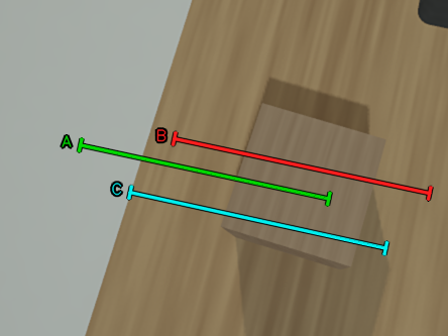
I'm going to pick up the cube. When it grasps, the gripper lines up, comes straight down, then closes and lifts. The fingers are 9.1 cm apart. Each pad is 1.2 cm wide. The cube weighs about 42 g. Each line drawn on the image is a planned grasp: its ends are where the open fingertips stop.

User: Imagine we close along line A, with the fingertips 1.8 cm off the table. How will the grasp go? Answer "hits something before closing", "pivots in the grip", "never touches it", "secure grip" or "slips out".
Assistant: hits something before closing
